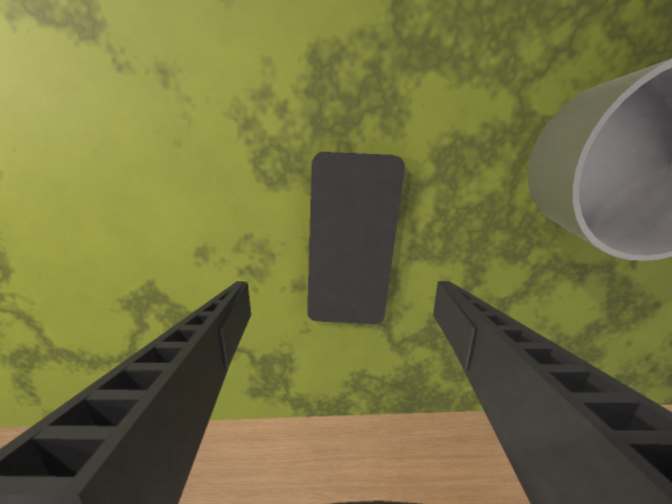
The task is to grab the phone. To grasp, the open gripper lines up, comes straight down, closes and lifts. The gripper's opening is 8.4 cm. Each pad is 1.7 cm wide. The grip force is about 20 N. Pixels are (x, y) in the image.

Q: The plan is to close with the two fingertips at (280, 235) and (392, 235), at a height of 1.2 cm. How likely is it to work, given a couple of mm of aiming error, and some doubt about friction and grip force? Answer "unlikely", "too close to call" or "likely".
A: unlikely
